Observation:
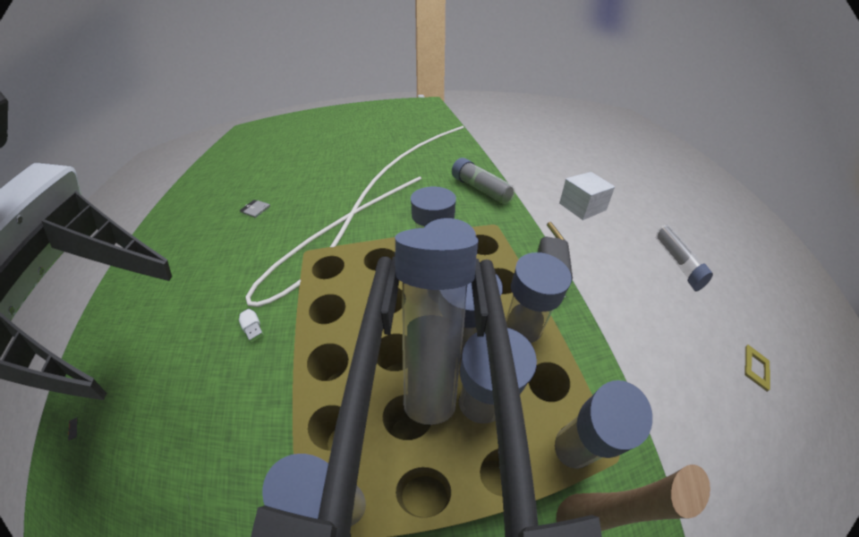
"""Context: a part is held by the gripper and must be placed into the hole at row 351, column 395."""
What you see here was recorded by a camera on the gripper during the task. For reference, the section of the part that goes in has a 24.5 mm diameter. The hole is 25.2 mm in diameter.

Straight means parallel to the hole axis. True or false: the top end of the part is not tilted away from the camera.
False

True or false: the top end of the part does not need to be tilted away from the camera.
True

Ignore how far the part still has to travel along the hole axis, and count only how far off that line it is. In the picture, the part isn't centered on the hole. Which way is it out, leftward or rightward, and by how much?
Rightward, 14.3 mm

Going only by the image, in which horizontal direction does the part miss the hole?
Rightward

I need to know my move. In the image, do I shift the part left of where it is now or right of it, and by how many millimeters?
Left of it, 14.3 mm

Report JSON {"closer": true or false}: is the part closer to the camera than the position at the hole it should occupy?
{"closer": true}

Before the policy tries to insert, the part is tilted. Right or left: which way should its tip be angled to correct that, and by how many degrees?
Right, 5 degrees
